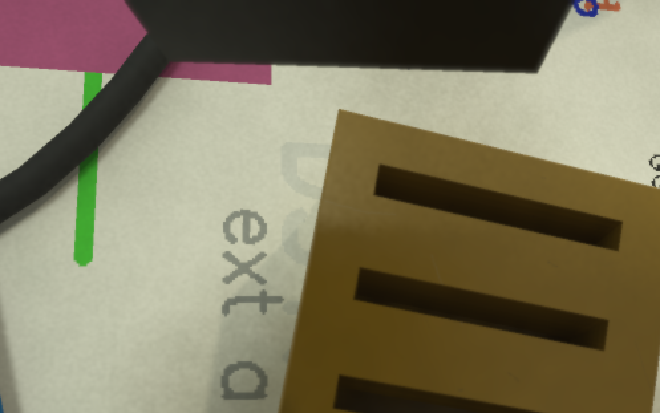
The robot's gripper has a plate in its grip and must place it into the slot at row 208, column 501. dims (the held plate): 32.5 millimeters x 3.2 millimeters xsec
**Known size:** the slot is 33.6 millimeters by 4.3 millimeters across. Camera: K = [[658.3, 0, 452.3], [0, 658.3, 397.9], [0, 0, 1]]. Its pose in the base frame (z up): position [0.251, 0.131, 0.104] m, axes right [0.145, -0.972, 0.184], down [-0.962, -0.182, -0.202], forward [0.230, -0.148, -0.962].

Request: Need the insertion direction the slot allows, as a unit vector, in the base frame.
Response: [0.12, 0.00, -0.99]
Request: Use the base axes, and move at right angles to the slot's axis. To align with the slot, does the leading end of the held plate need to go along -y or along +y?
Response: -y
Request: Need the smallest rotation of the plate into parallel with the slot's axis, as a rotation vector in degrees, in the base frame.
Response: [3, 9, 0]
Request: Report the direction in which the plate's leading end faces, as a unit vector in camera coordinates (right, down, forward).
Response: [-0.10, -0.06, 0.99]
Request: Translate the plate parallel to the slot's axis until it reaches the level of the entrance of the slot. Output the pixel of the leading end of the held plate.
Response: (352, 173)
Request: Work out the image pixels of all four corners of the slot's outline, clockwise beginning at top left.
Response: (379, 163), (622, 221), (618, 251), (373, 195)
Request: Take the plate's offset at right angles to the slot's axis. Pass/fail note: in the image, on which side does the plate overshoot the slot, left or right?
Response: Left
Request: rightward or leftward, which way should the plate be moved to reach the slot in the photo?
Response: rightward
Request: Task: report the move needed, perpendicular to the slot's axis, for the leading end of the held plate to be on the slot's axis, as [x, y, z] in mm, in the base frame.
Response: [-0.1, -19.8, 0.0]
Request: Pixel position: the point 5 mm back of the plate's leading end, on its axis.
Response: (354, 21)
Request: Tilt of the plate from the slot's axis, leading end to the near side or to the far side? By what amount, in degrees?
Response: 9° to the far side
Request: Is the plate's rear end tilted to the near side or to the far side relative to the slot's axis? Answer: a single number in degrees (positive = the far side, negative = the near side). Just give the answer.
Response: -9
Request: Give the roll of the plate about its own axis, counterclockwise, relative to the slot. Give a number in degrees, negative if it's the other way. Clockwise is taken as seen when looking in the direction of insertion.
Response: 11
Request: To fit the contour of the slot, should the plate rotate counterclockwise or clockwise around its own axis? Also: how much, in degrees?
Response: 11° clockwise
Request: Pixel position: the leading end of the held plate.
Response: (357, 50)
